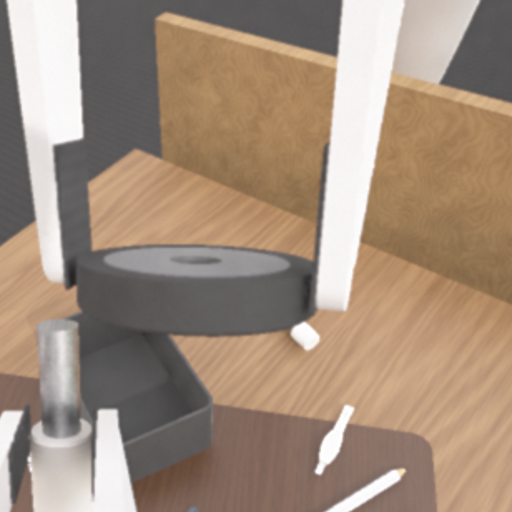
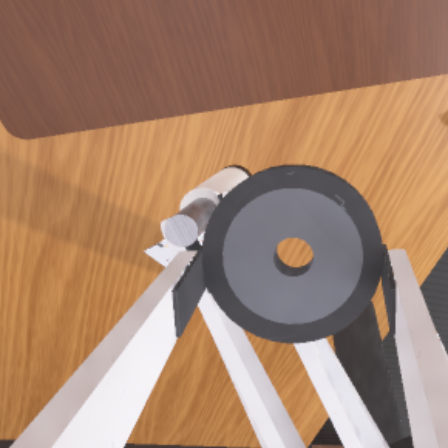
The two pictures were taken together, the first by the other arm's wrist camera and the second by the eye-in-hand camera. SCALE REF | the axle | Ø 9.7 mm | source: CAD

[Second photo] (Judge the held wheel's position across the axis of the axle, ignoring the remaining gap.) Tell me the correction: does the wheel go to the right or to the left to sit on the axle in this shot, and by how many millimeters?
To the left, 34 millimeters
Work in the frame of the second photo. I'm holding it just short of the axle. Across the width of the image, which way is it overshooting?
To the right.
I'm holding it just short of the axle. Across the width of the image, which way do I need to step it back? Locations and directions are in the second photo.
To the left.
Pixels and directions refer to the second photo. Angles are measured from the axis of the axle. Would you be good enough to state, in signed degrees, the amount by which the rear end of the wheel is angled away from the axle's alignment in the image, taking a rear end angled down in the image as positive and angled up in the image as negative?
-2°
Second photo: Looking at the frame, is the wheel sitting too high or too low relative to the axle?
Too low
